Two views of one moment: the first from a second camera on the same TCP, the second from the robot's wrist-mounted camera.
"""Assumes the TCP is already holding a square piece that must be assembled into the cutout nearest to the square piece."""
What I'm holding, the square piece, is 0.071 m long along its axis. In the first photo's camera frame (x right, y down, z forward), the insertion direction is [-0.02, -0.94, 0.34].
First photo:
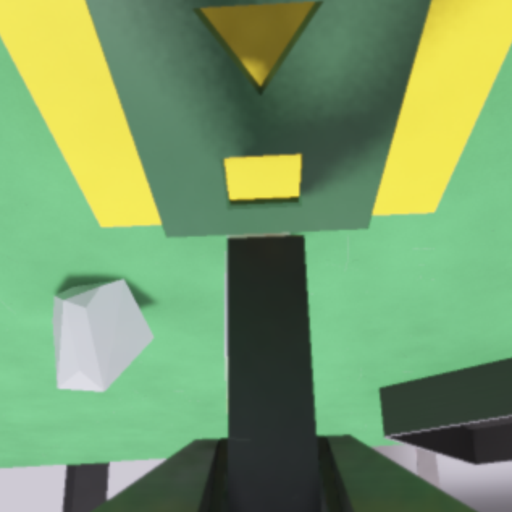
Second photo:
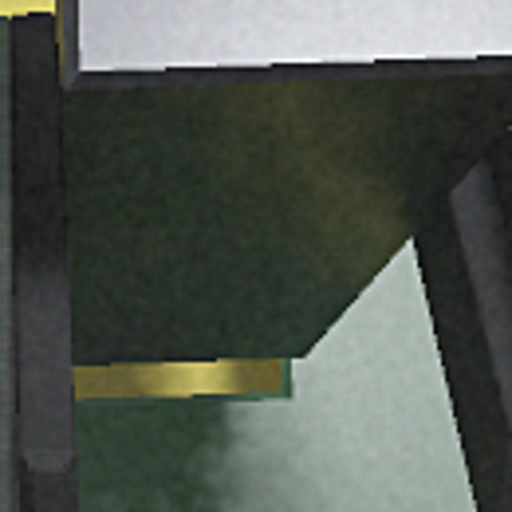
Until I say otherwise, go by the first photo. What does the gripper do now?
It's lined up and straight, so slide it straight in.
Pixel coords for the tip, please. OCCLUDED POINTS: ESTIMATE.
(266, 255)
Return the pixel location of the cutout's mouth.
(263, 184)
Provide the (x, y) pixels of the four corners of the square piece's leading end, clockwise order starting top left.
(229, 237), (302, 234), (299, 270), (234, 273)
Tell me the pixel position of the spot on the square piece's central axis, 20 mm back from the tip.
(269, 348)
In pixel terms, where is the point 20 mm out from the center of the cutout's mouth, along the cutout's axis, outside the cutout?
(266, 268)
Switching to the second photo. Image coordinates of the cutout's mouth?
(166, 284)
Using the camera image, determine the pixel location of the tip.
(179, 246)
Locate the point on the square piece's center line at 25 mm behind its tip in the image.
(204, 160)
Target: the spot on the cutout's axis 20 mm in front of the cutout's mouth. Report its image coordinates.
(181, 232)
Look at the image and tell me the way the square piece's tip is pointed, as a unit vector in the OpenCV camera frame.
[0.01, 0.14, 0.99]
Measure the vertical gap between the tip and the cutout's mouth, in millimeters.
17.3
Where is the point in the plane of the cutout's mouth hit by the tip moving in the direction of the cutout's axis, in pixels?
(166, 289)
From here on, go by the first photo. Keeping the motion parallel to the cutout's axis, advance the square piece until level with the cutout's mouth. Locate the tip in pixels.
(263, 183)
